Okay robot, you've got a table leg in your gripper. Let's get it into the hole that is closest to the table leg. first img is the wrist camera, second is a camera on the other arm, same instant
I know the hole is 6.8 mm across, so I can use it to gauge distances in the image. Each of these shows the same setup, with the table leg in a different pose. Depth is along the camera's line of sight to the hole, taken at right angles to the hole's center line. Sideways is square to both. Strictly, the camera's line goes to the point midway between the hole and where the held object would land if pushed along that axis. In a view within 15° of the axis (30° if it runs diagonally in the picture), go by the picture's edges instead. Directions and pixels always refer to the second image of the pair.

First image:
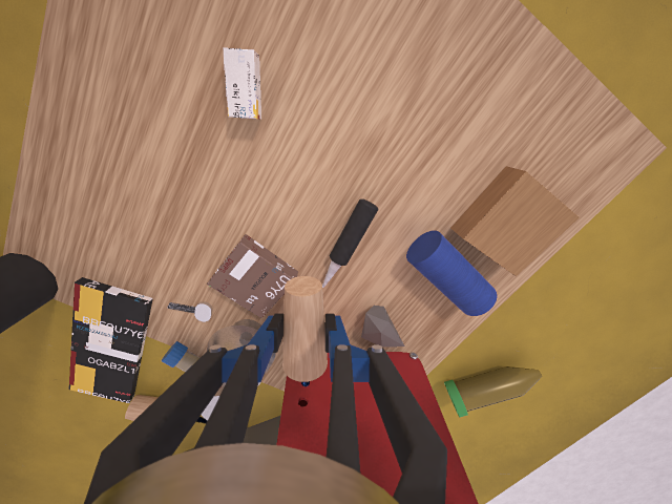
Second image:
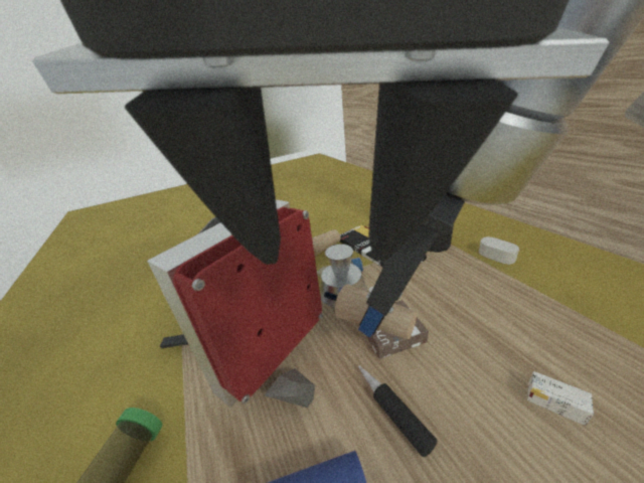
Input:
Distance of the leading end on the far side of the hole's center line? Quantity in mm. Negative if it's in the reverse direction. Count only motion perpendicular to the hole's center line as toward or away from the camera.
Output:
-2
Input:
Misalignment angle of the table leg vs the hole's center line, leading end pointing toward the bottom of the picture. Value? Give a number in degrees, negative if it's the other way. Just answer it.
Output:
2
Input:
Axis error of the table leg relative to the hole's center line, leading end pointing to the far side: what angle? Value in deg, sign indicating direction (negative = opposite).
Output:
-2

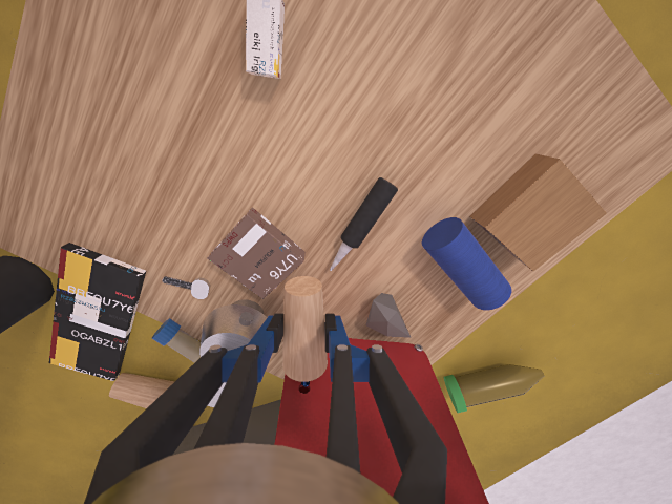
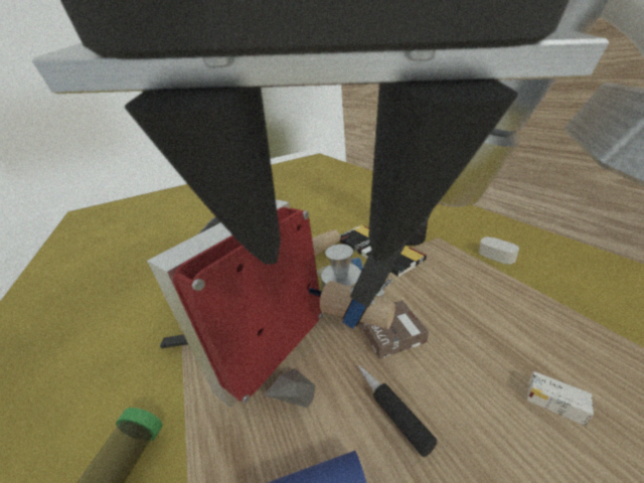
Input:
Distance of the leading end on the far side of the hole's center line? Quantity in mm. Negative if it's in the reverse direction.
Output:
2
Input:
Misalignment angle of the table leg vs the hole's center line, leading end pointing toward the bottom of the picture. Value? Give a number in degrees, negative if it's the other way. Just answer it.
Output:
4
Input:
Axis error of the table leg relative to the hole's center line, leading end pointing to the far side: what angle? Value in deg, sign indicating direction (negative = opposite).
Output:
-5

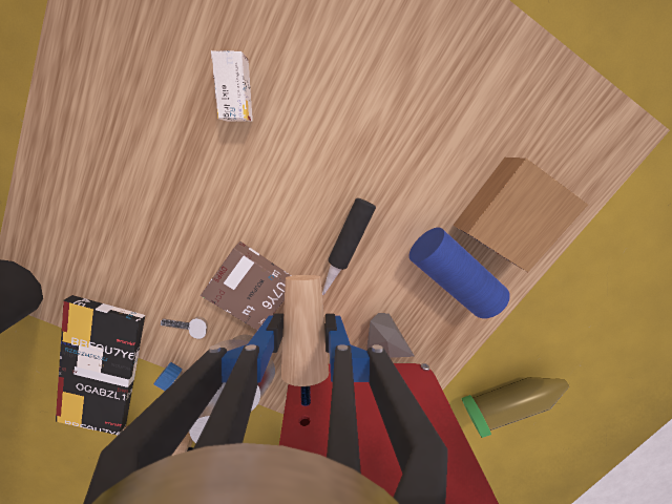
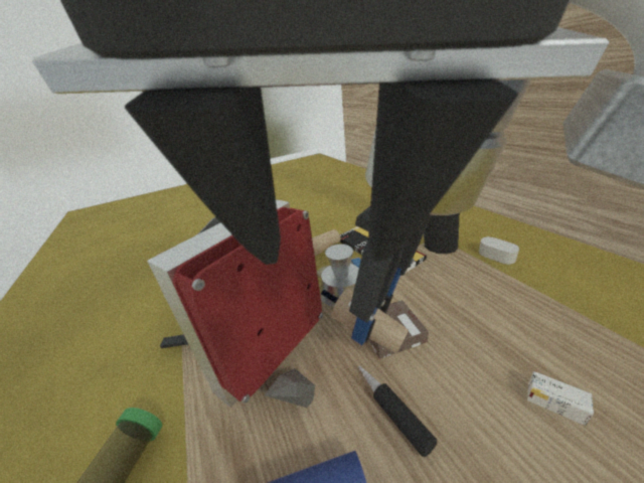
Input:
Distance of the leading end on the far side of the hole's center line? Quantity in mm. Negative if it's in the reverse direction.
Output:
-2
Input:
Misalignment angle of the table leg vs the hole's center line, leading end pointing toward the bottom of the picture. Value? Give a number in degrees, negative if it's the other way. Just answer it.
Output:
-10
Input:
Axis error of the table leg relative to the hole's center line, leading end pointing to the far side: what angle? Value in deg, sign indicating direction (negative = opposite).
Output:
-13

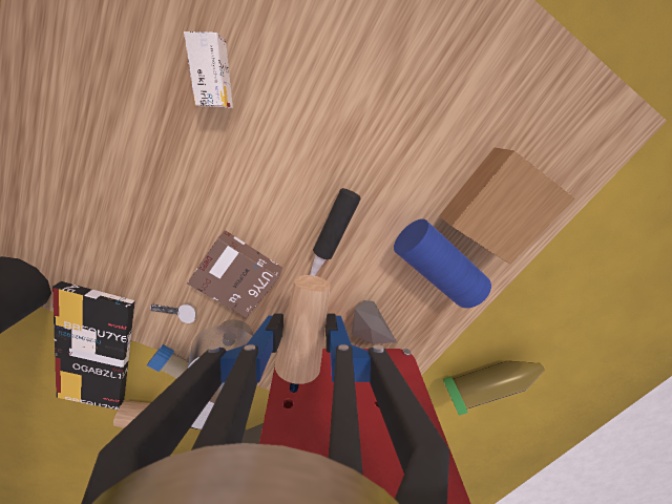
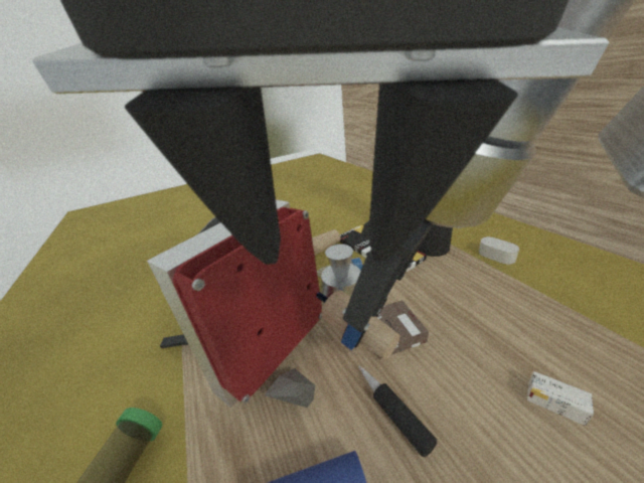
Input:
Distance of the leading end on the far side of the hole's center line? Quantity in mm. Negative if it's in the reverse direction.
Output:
-2
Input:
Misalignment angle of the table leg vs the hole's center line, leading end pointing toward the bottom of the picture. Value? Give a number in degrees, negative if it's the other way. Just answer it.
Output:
-11
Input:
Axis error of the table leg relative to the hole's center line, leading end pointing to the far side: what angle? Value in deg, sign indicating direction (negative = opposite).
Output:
1

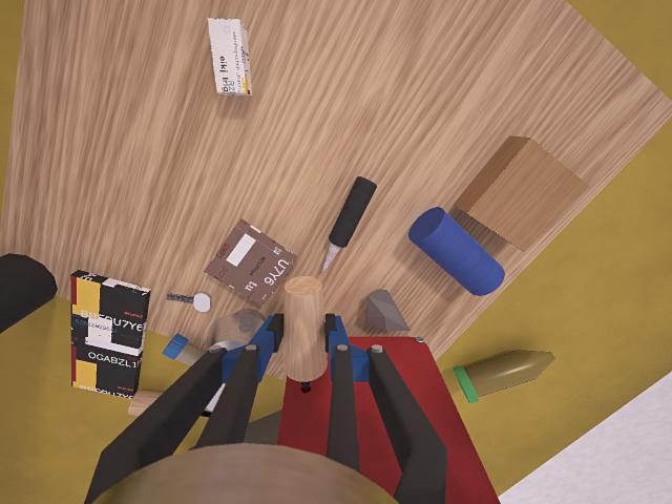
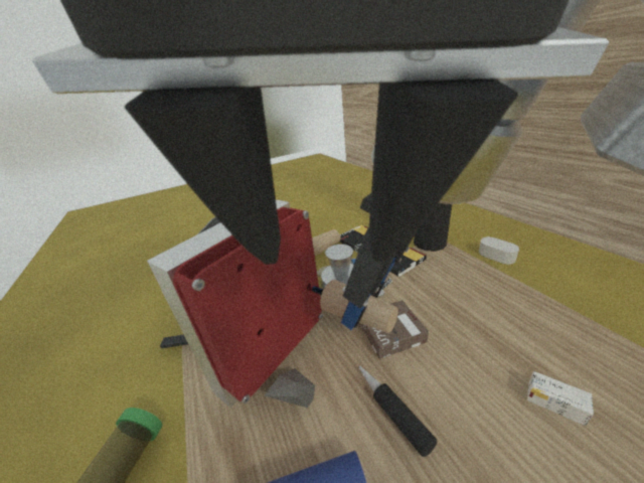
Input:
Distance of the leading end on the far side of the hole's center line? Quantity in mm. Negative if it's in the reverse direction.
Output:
0
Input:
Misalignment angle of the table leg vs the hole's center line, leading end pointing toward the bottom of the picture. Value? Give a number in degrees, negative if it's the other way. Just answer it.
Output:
0
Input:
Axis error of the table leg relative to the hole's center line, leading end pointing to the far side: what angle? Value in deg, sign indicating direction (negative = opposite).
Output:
0
